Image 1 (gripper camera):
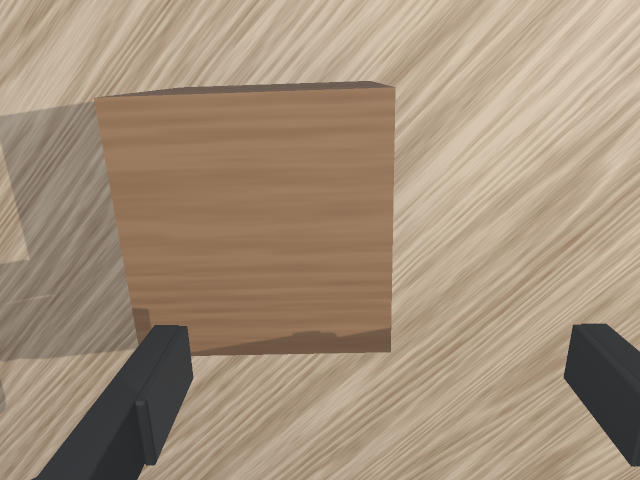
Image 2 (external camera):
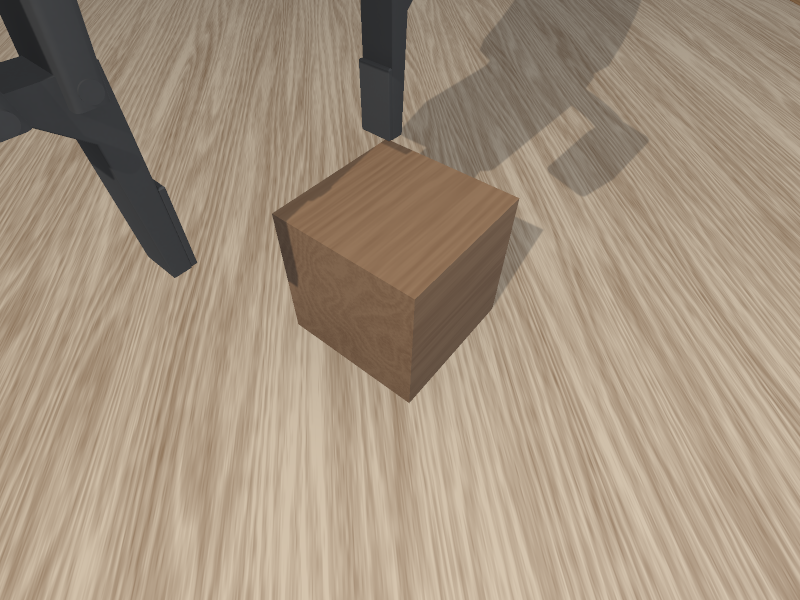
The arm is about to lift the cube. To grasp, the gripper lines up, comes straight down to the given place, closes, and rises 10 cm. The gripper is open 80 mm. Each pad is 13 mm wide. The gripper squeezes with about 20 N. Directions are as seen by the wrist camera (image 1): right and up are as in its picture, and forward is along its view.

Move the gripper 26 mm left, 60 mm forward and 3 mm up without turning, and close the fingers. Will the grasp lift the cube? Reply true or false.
false
